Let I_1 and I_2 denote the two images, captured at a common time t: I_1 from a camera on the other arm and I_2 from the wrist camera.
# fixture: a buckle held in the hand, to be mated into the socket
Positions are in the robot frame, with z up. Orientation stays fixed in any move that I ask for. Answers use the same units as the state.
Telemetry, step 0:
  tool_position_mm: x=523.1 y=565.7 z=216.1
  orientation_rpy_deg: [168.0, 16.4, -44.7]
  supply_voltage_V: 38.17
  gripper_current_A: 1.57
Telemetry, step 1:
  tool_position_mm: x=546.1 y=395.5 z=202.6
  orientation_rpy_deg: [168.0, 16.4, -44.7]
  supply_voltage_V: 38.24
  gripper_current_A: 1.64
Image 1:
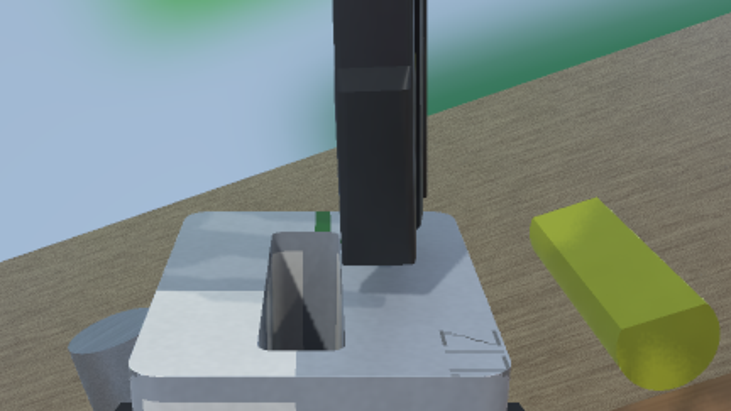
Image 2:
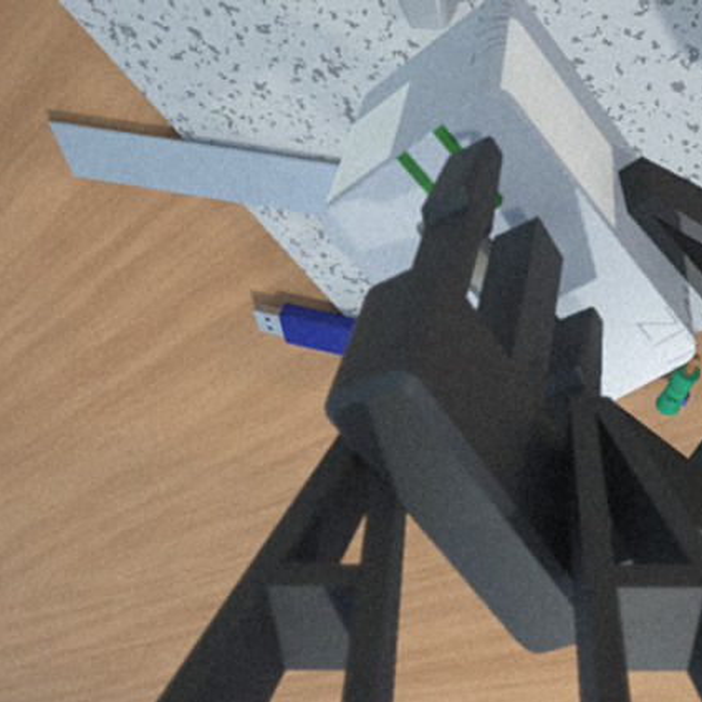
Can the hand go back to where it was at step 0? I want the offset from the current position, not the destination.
x=-23.0 y=170.2 z=13.5
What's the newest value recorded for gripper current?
1.64 A
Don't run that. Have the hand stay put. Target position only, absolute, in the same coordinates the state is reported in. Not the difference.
x=546.1 y=395.5 z=202.6
